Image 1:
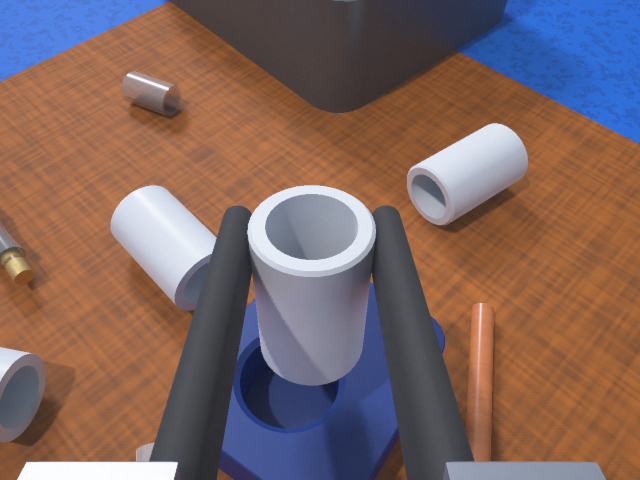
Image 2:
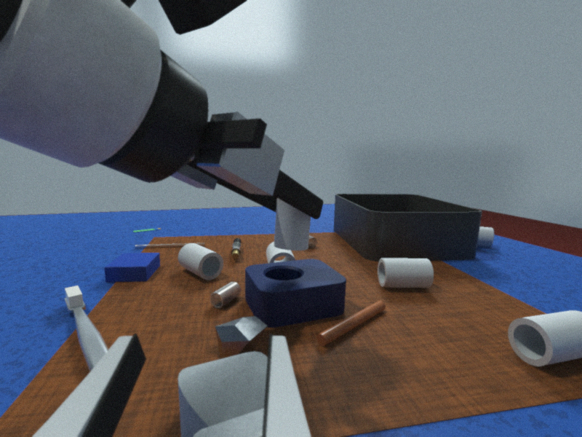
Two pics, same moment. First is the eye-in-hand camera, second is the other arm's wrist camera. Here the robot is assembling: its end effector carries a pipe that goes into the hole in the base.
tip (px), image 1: (311, 339)
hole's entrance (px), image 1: (289, 377)
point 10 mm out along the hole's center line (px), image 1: (288, 363)
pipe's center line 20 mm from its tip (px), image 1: (311, 295)
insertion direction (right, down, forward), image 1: [-0.01, 0.61, 0.79]
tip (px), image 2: (291, 246)
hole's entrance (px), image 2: (283, 272)
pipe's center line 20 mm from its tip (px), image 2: (292, 222)
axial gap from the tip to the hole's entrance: 23.9 mm
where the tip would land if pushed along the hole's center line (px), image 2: (290, 274)
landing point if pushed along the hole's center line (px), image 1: (311, 375)
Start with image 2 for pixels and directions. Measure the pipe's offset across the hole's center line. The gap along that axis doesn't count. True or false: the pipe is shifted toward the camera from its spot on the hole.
True
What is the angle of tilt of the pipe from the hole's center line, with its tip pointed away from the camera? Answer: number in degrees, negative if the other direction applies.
-5
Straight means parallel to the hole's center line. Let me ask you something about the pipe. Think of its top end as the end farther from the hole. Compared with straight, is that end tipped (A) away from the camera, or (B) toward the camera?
A
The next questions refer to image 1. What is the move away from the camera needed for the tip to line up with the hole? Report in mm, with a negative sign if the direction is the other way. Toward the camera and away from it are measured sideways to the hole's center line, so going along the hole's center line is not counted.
-0.4
